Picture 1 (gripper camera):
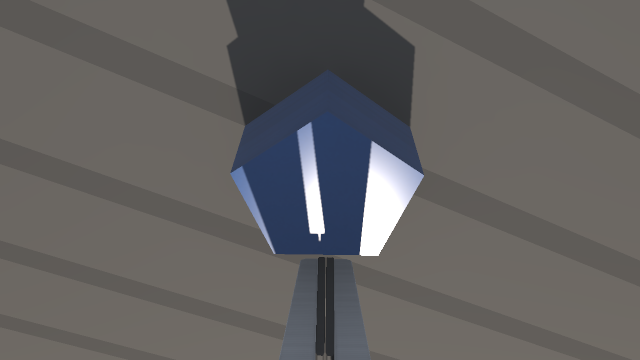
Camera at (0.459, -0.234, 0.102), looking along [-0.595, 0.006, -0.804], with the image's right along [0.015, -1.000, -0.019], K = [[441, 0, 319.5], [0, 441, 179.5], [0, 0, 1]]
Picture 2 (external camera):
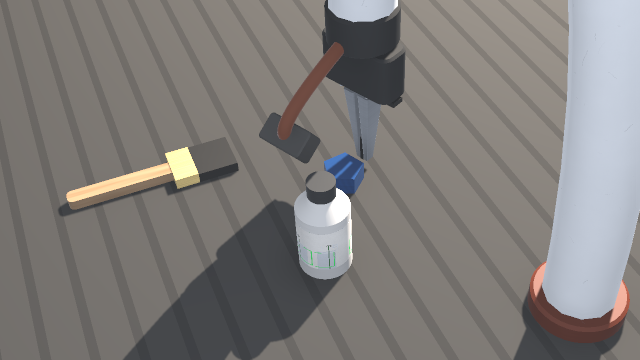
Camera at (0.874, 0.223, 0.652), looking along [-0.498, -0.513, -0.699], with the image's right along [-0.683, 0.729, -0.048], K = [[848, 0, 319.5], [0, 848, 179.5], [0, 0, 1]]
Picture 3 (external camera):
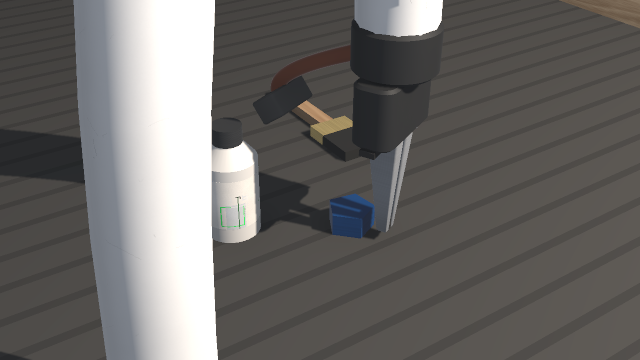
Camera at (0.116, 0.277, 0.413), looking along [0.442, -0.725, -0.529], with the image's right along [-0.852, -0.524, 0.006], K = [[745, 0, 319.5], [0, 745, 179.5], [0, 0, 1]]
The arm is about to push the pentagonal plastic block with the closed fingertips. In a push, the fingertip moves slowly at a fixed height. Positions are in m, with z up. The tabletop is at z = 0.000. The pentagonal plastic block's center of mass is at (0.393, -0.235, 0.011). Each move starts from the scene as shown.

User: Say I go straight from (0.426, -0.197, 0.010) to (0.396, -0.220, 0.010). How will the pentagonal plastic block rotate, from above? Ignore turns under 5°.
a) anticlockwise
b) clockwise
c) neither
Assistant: a

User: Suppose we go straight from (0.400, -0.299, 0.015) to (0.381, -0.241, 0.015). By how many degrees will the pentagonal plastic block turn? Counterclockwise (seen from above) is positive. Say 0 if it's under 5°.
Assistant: -26

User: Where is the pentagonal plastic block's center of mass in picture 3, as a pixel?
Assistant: (350, 216)
